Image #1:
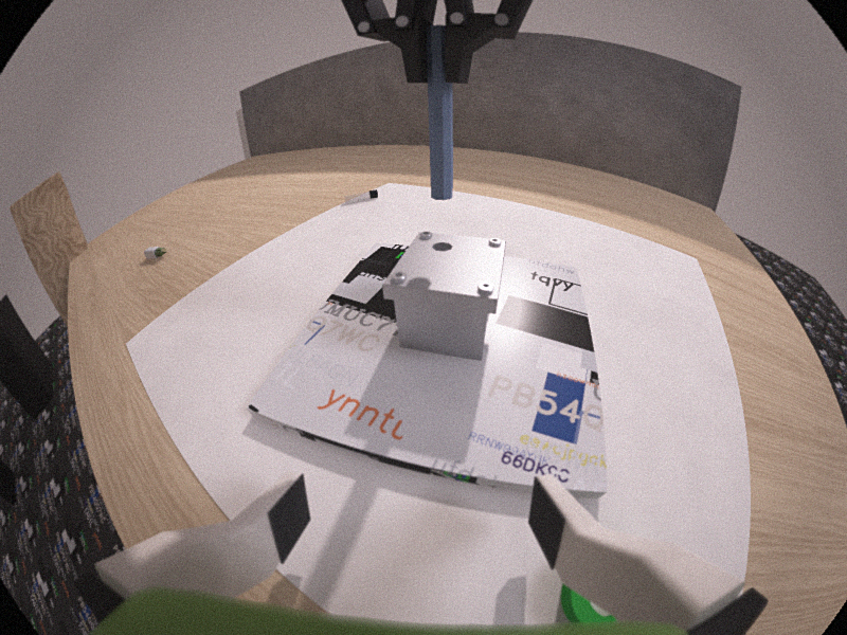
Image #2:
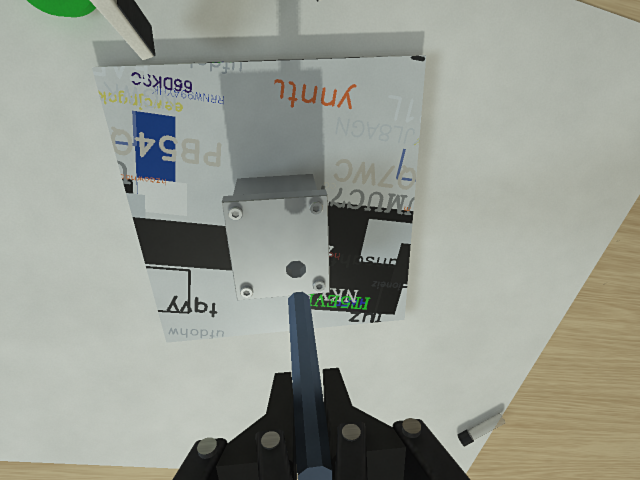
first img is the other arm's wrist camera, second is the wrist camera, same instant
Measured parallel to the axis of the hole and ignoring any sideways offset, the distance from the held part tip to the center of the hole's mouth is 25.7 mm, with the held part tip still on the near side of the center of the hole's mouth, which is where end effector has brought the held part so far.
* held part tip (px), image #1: (441, 197)
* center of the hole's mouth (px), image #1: (442, 246)
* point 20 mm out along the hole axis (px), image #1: (441, 208)
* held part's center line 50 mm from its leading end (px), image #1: (440, 87)
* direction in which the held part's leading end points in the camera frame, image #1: [0.03, 0.75, 0.66]
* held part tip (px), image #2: (298, 300)
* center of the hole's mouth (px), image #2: (296, 269)
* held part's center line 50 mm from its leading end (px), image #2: (307, 393)
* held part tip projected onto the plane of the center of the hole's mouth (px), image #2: (295, 269)
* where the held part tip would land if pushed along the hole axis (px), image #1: (442, 246)

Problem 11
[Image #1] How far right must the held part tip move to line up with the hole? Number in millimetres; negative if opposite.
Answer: 0

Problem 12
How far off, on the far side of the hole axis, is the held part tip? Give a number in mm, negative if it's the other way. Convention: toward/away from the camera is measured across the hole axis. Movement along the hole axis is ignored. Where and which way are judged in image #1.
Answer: 0
